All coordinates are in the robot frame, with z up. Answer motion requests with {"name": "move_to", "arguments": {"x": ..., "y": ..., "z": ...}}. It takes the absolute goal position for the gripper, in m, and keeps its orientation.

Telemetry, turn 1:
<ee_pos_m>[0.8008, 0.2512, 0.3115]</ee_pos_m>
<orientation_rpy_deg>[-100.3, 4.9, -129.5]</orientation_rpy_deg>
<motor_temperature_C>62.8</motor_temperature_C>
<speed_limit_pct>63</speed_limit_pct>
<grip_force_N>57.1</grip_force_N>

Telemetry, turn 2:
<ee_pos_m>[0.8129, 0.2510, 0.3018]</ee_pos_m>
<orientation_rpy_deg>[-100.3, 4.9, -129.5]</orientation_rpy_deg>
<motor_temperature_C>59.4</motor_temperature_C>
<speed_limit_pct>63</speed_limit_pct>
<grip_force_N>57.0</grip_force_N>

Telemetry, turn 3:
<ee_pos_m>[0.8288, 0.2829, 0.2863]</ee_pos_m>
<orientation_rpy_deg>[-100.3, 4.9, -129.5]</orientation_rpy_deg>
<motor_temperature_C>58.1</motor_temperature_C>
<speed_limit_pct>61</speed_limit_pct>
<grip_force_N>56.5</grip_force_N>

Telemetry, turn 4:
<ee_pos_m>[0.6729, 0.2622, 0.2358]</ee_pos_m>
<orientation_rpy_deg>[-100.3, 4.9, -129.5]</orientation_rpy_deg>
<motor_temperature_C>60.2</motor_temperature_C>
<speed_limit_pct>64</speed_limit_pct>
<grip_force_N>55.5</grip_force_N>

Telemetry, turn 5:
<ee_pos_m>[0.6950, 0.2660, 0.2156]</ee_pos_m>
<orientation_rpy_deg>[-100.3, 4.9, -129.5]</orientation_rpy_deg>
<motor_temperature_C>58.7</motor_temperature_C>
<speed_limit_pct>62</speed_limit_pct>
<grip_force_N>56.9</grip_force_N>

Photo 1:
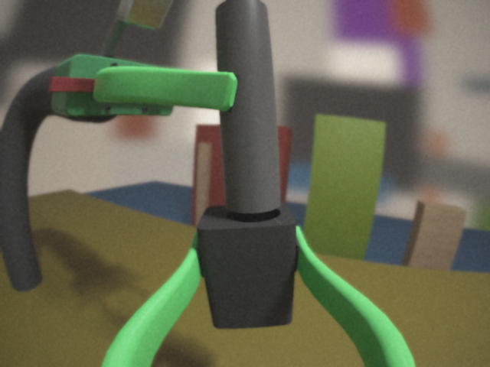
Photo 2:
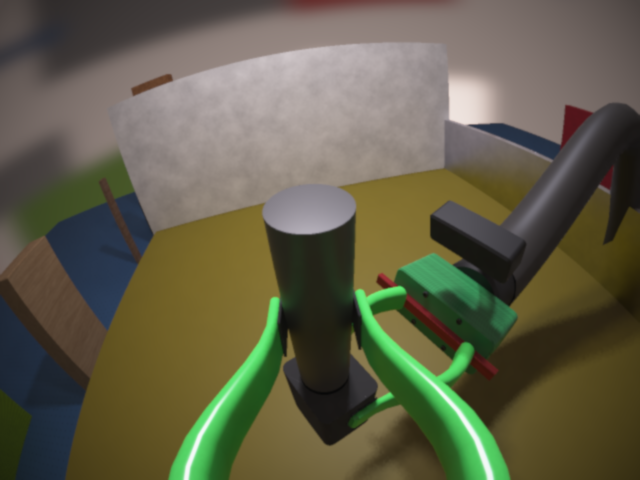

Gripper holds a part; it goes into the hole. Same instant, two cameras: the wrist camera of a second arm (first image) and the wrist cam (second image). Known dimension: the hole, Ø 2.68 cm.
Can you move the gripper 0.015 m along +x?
{"name": "move_to", "arguments": {"x": 0.7100, "y": 0.2660, "z": 0.2156}}
